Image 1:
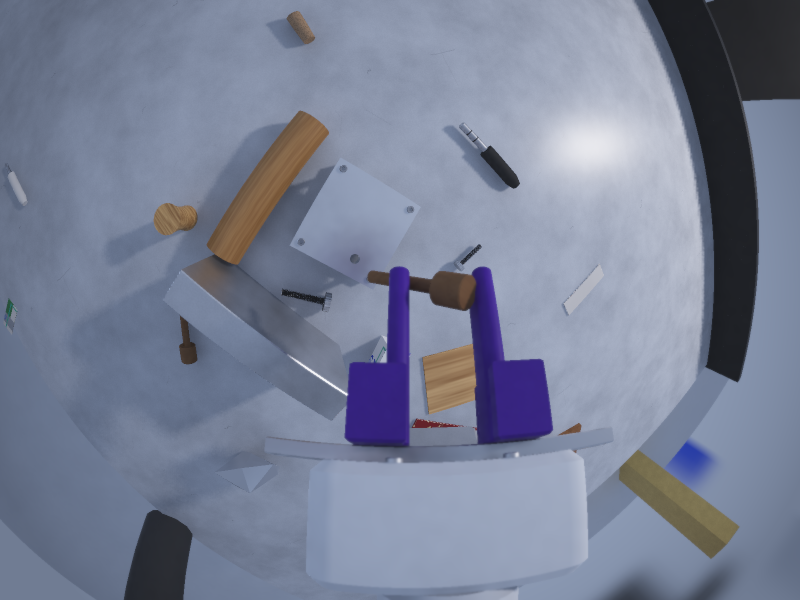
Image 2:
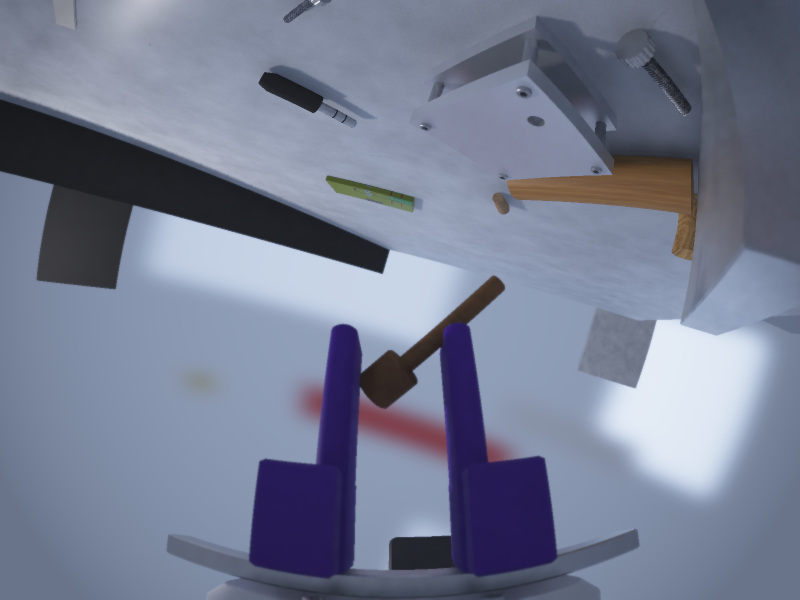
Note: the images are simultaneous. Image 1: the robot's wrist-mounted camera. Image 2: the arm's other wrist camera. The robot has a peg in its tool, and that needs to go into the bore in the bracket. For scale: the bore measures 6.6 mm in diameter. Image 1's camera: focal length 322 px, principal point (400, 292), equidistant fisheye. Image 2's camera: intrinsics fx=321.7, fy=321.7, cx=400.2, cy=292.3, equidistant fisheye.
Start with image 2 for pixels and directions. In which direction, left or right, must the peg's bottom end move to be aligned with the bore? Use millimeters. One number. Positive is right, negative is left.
-0.3
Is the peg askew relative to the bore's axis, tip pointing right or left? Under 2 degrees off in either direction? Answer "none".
Right
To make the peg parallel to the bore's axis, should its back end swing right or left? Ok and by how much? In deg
Right, 31 degrees
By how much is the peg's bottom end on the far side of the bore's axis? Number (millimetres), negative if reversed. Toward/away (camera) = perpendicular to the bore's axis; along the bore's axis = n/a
-0.5
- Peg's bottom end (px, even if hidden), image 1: (371, 276)
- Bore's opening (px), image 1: (354, 258)
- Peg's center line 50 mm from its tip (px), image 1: (461, 291)
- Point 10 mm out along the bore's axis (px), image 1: (357, 261)
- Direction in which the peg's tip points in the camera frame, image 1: [-0.74, -0.15, 0.66]
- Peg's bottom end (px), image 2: (499, 281)
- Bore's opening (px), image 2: (536, 121)
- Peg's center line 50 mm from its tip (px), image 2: (379, 386)
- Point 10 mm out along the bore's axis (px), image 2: (531, 144)
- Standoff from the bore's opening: 59.0 mm
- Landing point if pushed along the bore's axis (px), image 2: (536, 120)
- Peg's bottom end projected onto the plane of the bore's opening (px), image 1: (354, 259)
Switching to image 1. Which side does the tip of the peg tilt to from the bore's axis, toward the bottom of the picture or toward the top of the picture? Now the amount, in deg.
Down, 1 degree
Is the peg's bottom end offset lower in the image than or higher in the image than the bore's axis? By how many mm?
Lower, 0.6 mm
